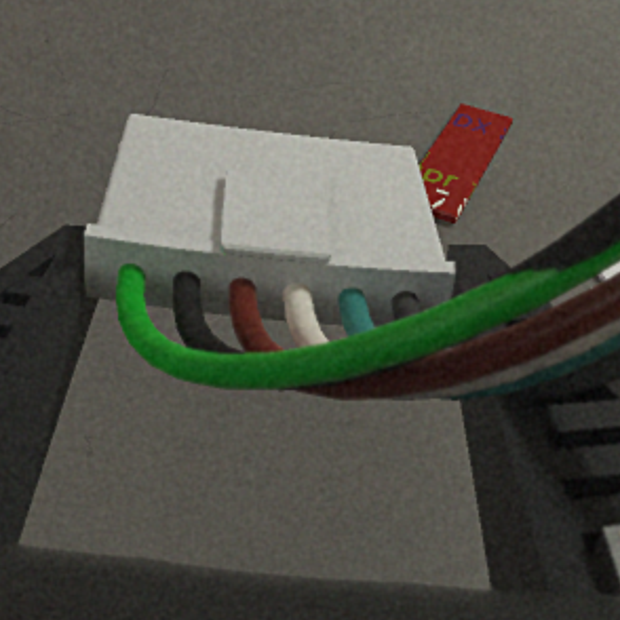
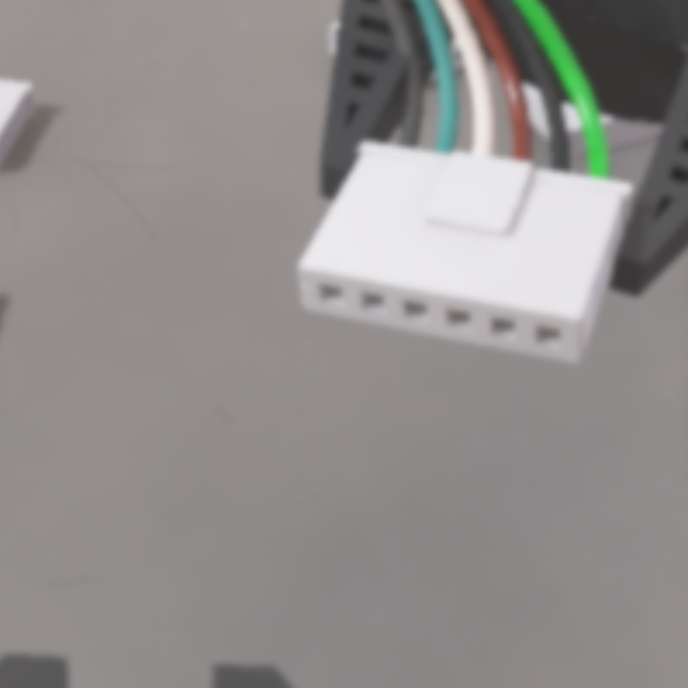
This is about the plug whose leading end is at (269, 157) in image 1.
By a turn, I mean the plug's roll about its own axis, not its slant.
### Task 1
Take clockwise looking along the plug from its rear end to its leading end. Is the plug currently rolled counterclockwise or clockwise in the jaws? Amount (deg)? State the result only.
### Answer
Clockwise, 7.0°
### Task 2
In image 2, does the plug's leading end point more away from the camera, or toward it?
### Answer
Toward
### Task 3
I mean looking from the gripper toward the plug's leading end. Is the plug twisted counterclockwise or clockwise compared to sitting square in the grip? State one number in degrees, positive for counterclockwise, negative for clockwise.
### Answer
-7.0
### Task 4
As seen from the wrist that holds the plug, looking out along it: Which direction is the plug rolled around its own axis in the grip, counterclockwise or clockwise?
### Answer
Clockwise
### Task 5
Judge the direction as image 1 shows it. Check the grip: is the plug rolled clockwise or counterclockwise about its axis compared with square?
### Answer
Clockwise
